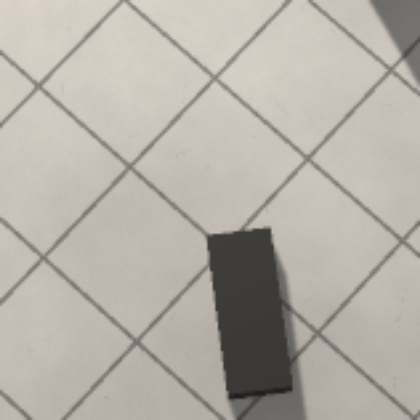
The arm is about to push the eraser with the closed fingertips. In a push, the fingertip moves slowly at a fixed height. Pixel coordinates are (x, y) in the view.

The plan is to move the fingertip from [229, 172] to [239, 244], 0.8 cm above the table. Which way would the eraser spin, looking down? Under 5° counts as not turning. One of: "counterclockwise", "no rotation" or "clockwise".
no rotation
